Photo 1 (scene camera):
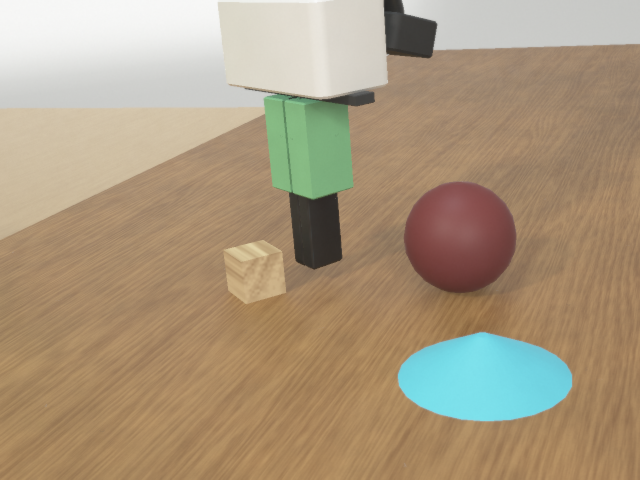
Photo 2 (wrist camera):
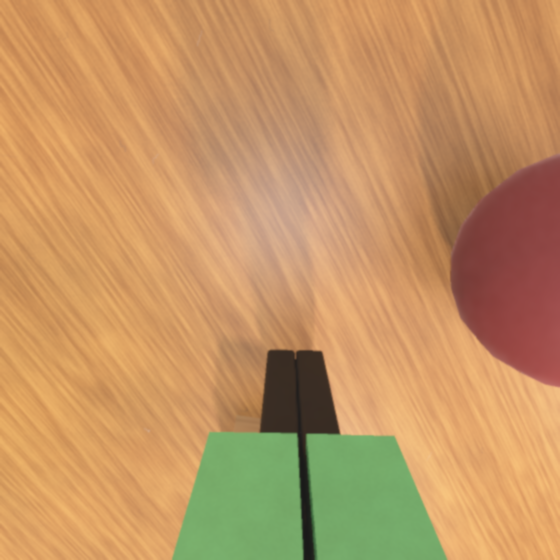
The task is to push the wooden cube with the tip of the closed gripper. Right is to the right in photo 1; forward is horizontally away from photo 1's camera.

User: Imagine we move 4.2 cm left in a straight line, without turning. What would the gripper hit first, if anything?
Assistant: The wooden cube
